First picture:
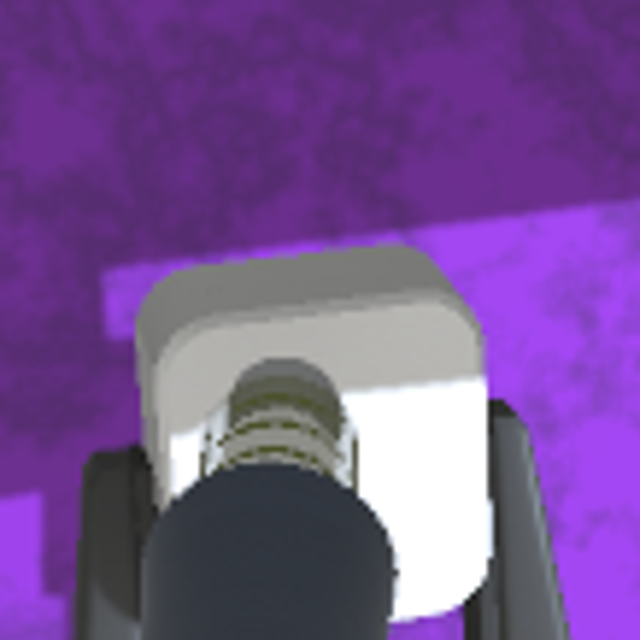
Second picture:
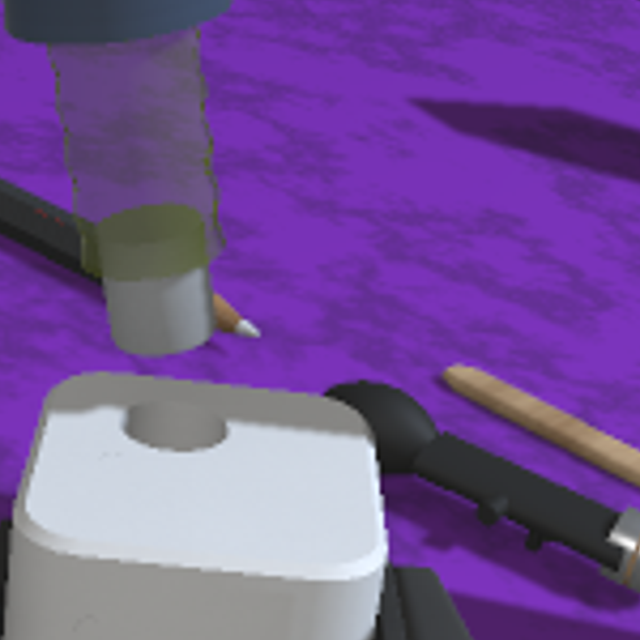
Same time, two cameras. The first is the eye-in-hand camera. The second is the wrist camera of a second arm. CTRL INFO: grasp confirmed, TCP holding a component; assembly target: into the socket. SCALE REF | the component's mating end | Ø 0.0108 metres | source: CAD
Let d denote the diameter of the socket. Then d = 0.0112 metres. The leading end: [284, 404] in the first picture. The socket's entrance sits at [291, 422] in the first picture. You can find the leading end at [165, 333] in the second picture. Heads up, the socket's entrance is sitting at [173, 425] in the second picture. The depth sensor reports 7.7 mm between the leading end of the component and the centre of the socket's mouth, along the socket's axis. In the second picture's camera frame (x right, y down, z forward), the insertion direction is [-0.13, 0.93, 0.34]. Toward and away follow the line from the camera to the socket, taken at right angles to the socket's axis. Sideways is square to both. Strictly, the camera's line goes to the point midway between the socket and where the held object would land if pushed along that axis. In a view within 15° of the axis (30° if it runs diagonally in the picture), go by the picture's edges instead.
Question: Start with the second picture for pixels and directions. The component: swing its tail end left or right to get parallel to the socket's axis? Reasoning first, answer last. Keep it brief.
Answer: Leading end at [165, 333]
30 mm back along its center line: [124, 51]
If it were straight, that would be at [196, 49]
The difference has a component of 70.9 px left
At about 10.44 px/mm, that's 70.9 / 10.44 = 6.8 mm
Its tail end leans asin(6.8 / 30) = 13° that way, so its leading end points right
Answer: right
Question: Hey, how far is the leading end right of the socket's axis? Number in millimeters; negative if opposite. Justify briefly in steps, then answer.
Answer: Leading end at [165, 333], socket at [173, 425]
Gap along the axis ≈ 7.7 mm
Pushed straight in, it lands at [157, 400]
Its miss has a component of 18.6 px left
Scale that way ≈ 9.75 px/mm
Offset = 18.6 / 9.75 = 1.9 mm
Answer: -1.9
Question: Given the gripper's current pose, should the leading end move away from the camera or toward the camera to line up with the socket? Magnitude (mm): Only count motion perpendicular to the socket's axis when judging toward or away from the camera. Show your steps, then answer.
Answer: The second picture: leading end at [165, 333], socket at [173, 425]
The first picture: leading end at [284, 404], socket at [291, 422]
Let g be the gap along the axis, d the offset away from the second picture's camera, and s the offset to the right in the second picture
s ≈ -1.9 mm
In the second picture it looks 9.3 mm out along the axis: 0.9 g + 0.44 d = 9.3
In the first picture it looks -1.9 mm out along the axis: 0.43 g - 0.84 d + 0.32 s = -1.9
Solving: g = 7.7 mm, d = 5.5 mm
Answer: toward, 5.5 mm
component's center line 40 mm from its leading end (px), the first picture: [266, 613]
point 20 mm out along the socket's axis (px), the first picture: [332, 503]
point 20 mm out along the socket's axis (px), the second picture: [194, 241]
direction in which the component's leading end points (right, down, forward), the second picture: [0.10, 0.92, 0.38]
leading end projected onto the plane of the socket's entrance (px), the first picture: [269, 375]
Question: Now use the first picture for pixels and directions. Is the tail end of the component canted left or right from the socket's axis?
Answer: left
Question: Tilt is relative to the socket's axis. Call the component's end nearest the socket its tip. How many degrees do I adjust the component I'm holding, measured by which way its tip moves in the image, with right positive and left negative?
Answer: -13°
